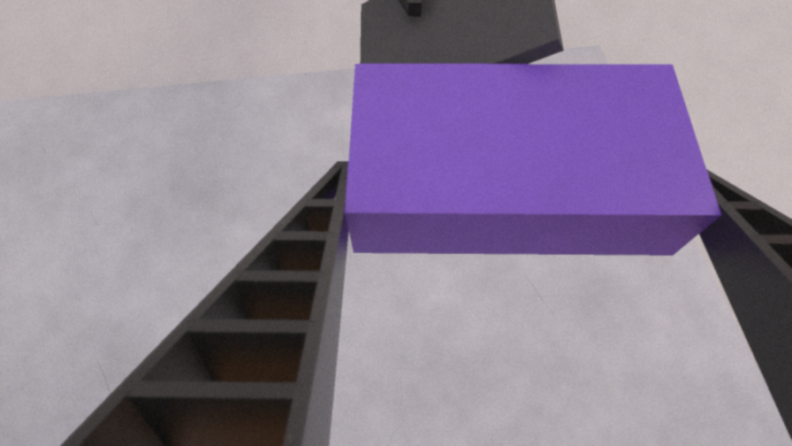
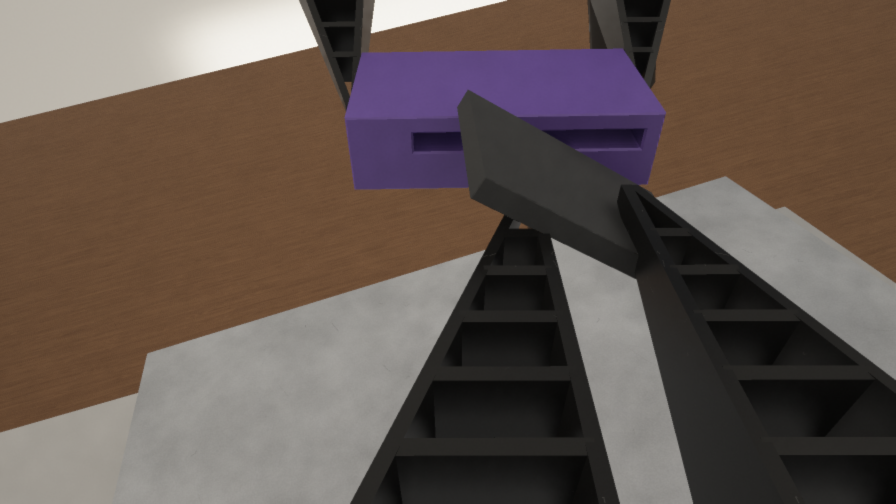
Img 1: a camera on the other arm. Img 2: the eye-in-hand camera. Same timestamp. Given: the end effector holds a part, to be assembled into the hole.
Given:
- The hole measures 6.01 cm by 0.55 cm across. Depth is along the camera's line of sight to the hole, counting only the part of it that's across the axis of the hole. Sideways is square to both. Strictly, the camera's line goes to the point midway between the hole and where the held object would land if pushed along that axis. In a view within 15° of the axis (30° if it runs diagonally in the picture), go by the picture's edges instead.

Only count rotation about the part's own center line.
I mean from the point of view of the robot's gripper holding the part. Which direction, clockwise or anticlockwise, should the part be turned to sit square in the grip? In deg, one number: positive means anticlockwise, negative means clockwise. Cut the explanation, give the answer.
31
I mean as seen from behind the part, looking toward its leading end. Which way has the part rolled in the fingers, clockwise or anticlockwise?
clockwise
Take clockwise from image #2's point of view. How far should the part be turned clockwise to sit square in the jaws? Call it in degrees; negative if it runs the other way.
-31
